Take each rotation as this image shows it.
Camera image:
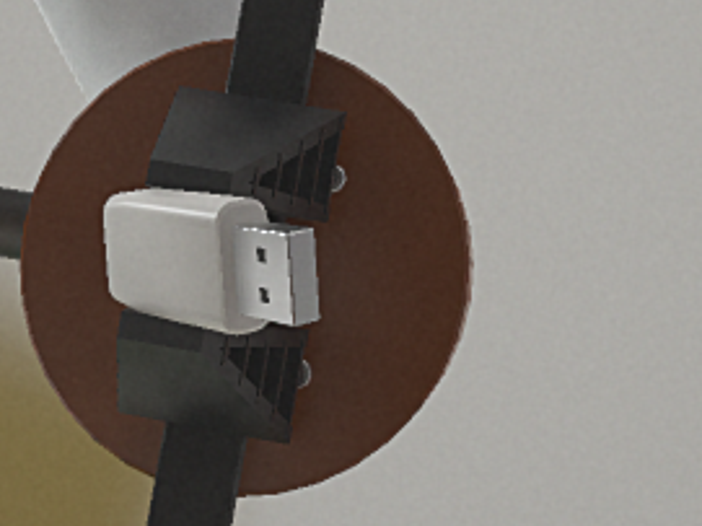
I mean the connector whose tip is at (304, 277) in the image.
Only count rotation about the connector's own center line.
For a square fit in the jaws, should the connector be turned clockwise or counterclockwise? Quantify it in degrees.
17.6 degrees clockwise
